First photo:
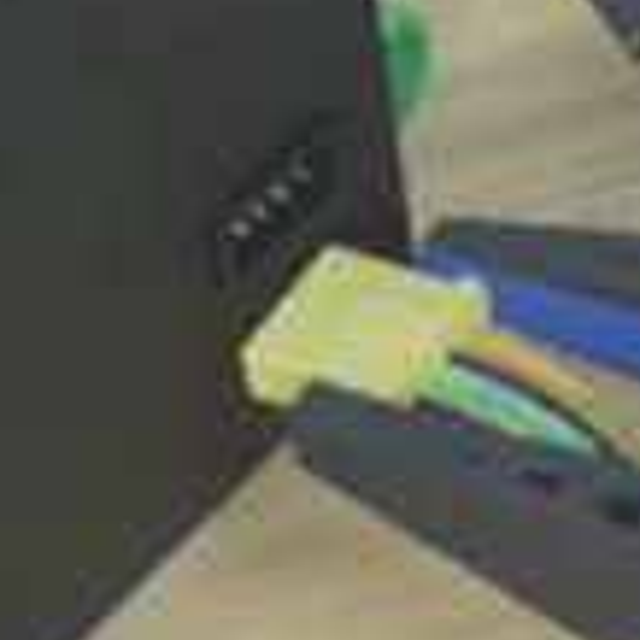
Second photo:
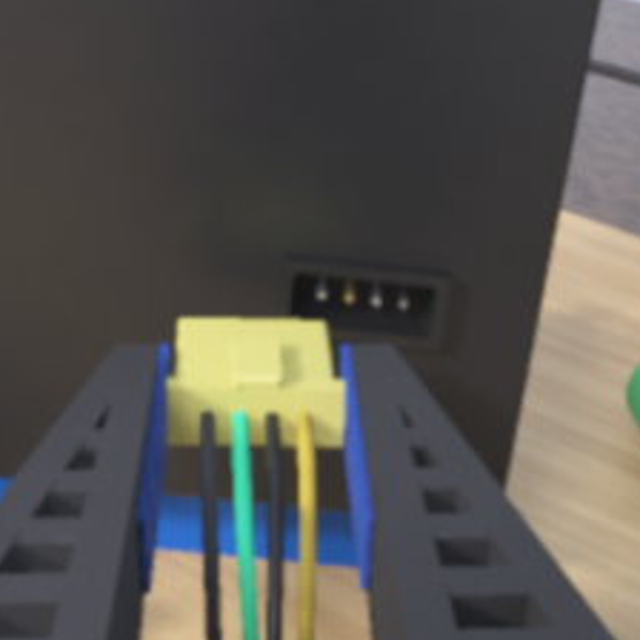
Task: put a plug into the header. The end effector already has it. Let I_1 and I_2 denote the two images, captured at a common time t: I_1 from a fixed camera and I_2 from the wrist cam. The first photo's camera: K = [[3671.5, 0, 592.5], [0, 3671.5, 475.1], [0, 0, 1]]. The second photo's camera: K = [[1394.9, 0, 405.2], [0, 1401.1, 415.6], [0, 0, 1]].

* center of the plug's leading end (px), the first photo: (290, 319)
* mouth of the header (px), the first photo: (285, 206)
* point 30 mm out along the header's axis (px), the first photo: (554, 308)
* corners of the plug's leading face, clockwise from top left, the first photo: (328, 244), (337, 288), (251, 395), (240, 351)
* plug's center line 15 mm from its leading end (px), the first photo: (433, 364)
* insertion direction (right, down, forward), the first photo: [-0.83, -0.33, 0.45]
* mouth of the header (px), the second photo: (362, 306)
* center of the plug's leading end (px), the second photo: (252, 342)
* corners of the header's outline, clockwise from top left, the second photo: (293, 271), (438, 287), (430, 339), (288, 324)
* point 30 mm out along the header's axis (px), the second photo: (363, 443)
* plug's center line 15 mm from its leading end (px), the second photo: (255, 413)
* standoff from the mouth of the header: 8.9 mm
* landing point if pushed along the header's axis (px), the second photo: (257, 306)
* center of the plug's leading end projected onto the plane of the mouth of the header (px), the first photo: (212, 288)

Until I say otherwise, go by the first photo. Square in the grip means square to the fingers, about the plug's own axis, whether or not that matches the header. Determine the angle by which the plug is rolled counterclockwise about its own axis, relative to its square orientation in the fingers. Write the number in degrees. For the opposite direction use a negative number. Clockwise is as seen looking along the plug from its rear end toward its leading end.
-2

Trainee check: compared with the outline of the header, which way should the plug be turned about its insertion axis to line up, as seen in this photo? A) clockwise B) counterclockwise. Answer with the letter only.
A

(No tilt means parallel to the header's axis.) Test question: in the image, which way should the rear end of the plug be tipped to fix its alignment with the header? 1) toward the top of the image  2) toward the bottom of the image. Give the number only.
2

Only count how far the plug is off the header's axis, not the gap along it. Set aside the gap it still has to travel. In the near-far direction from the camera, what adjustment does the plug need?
Move it farther from the camera.

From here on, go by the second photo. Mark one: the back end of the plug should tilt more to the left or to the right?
left
